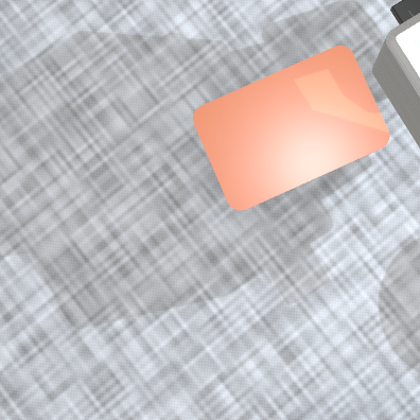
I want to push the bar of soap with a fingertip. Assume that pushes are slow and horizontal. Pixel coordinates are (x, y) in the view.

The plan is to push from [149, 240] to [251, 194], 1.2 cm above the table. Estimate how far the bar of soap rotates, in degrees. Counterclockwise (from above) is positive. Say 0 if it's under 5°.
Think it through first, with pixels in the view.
In the view, it goes mostly right.
The center of mass is at [292, 129].
The push's line passes below the center of mass.
Pushing right, below the center of mass, turns it counterclockwise.
Answer: 6
